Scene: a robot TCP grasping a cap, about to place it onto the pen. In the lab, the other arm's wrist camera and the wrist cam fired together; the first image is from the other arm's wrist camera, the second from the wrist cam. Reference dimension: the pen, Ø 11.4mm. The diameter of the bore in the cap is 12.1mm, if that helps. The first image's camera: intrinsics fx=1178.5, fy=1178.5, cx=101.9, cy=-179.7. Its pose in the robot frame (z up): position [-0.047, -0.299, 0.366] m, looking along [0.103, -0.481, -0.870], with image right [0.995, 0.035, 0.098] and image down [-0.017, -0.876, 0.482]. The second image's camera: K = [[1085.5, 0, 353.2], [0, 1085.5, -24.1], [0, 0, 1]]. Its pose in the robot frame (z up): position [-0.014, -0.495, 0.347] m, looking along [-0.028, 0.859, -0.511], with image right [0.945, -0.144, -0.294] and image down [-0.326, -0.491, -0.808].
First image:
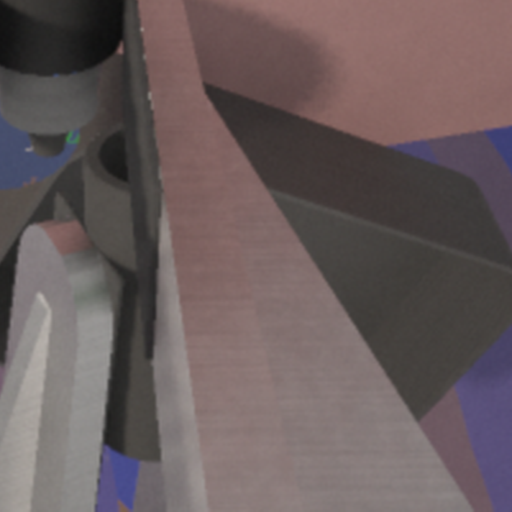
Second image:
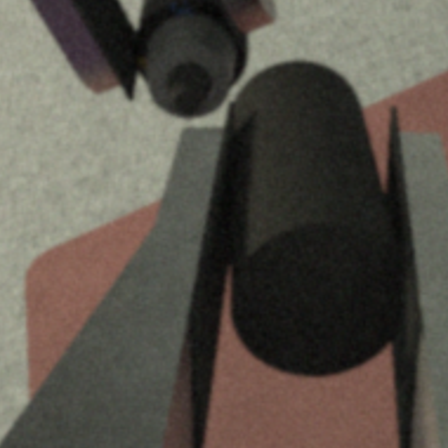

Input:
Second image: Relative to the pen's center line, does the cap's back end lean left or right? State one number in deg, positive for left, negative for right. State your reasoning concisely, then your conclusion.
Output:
Leading end at (296, 120)
30 mm back along its center line: (315, 267)
If it were straight, that would be at (314, 285)
The difference has a component of 1.4 px right
At about 11.04 px/mm, that's 1.4 / 11.04 = 0.1 mm
Its back end leans asin(0.1 / 30) = 0° that way
=> 0
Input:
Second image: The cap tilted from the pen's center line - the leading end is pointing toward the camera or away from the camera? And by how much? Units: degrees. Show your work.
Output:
Leading end at (296, 120)
30 mm back along its center line: (315, 267)
If it were straight, that would be at (314, 285)
The difference has a component of 17.0 px toward the camera
At about 9.1 px/mm, that's 17.0 / 9.1 = 1.9 mm
Its back end leans asin(1.9 / 30) = 4° that way, so its leading end points away from the camera
=> 4 degrees away
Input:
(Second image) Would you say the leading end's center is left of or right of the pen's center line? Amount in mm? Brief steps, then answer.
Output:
Leading end at (296, 120), pen at (187, 103)
Gap along the axis ≈ 4.8 mm
Pushed straight on, it lands at (294, 101)
Its miss has a component of 106.8 px right
Scale that way ≈ 8.4 px/mm
Offset = 106.8 / 8.4 = 12.7 mm
=> 12.7 mm right
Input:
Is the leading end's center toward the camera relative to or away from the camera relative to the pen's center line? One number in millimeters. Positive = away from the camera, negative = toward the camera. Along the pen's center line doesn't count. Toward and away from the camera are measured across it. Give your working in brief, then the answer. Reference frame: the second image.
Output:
The second image: leading end at (296, 120), pen at (187, 103)
The first image: leading end at (153, 154), pen at (48, 147)
Let g be the gap along the axis, d the offset away from the second image's camera, and s the offset to the right in the second image
s ≈ 12.7 mm
In the second image it looks 1.3 mm out along the axis: 0.48 g + 0.87 d - 0.09 s = 1.3
In the first image it looks 0.8 mm out along the axis: 0.81 g - 0.54 d - 0.24 s = 0.8
Solving: g = 4.8 mm, d = 0.1 mm
=> 0.1
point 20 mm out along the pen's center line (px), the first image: (47, 298)
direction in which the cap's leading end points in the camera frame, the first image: [-0.01, -0.95, -0.30]
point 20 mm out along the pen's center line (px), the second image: (179, 197)
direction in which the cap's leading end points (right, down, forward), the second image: [-0.11, -0.32, 0.94]
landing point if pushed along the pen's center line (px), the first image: (155, 117)
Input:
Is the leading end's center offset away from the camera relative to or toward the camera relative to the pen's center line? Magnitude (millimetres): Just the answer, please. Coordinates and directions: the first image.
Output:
5.8 mm away
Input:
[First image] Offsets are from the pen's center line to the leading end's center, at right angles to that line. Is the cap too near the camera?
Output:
No
